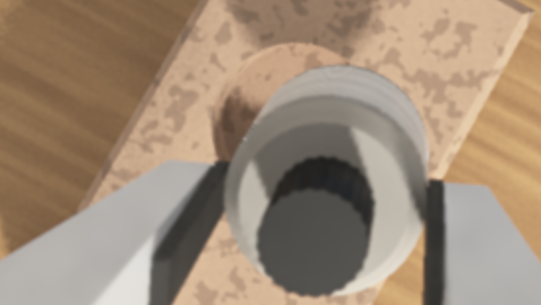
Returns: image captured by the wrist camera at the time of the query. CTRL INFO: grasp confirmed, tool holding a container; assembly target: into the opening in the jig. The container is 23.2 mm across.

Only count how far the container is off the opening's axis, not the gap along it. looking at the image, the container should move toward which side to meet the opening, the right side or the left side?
the left side
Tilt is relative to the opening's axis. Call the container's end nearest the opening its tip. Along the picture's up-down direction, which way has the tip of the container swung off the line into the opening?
Upward
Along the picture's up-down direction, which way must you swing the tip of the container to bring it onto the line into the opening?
Downward
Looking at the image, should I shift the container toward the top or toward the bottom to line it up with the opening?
Shift it toward the top of the image.
